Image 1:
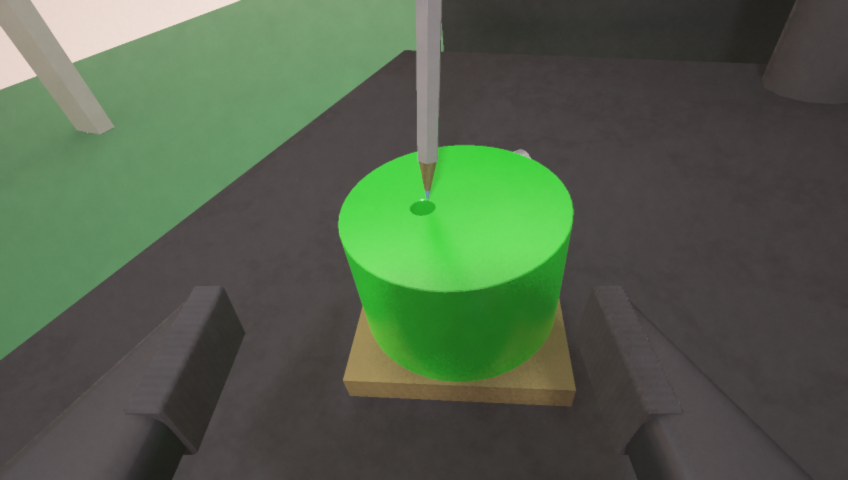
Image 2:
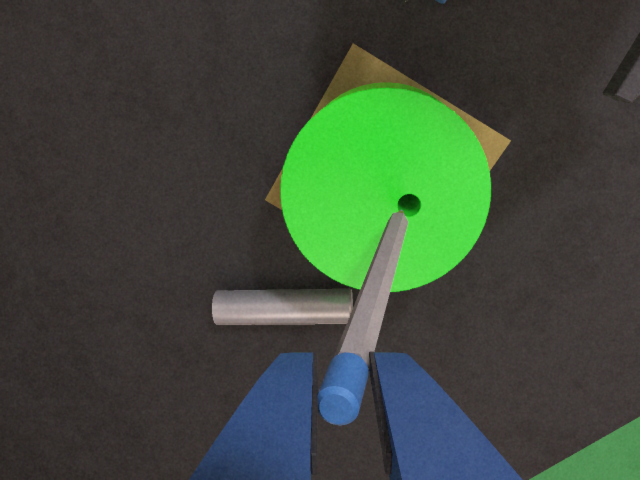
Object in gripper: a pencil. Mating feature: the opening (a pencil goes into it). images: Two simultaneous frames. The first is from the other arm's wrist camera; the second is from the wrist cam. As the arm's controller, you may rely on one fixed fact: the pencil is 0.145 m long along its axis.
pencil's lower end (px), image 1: (427, 198)
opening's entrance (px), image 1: (422, 207)
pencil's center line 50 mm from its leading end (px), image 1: (428, 62)
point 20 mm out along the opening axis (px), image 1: (416, 162)
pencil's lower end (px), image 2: (401, 210)
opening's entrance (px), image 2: (409, 205)
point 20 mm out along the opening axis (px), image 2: (411, 218)
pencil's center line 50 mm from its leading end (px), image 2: (389, 247)
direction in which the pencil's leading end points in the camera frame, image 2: [0.22, -0.29, 0.93]
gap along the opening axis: 2 mm
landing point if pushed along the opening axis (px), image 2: (401, 209)
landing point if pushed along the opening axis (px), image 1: (427, 202)
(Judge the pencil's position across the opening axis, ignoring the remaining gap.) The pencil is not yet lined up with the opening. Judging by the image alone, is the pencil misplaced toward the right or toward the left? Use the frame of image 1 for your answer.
Toward the right
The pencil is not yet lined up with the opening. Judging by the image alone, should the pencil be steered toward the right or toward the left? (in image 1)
Toward the left
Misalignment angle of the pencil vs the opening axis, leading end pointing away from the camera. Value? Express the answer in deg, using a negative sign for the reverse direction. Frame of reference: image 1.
-2
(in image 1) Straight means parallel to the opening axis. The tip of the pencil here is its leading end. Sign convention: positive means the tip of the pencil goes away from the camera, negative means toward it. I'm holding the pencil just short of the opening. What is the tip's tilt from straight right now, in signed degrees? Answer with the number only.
-2
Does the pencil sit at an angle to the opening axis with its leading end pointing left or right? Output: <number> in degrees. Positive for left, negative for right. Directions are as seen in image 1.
6
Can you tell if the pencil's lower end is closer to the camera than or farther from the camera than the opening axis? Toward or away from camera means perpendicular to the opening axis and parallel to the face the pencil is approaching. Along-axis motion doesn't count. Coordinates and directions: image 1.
farther
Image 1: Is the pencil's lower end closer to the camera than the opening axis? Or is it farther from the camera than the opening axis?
farther
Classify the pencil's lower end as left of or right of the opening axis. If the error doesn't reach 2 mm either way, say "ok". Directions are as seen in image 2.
left
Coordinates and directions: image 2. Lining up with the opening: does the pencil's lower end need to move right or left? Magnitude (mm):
right, 3 mm
